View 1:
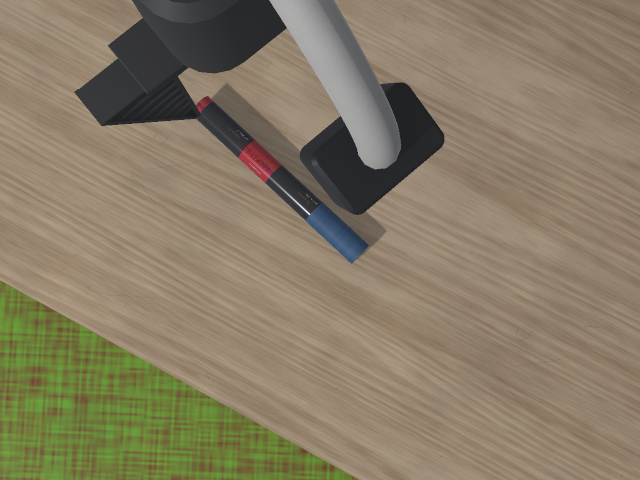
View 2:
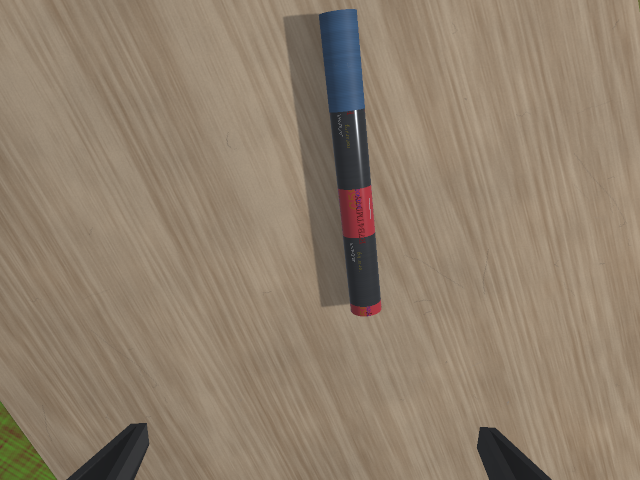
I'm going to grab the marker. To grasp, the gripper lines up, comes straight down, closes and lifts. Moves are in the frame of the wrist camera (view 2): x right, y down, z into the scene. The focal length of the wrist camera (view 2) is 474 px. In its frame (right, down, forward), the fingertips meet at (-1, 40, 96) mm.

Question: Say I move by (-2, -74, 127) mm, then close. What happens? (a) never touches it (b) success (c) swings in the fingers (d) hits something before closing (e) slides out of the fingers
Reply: b

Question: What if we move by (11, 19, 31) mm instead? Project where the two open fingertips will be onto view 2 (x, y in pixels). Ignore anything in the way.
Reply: (232, 457) and (482, 460)

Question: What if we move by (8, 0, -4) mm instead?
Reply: (184, 441) and (527, 445)
